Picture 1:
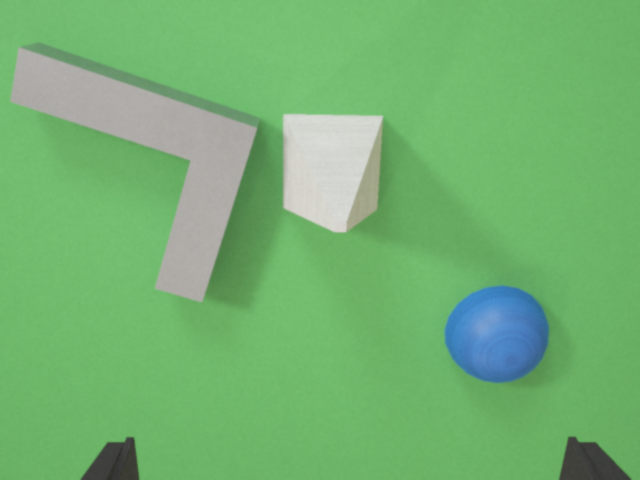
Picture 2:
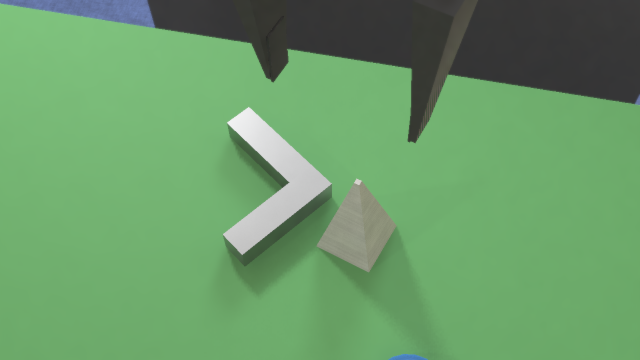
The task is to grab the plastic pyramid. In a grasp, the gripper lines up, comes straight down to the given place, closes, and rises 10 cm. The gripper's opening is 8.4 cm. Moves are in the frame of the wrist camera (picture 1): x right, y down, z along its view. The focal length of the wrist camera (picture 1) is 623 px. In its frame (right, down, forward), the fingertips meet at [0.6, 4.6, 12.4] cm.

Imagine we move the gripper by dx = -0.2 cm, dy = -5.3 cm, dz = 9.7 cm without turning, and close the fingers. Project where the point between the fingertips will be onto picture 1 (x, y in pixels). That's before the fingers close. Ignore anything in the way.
[330, 218]

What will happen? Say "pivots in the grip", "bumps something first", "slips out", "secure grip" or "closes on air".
secure grip
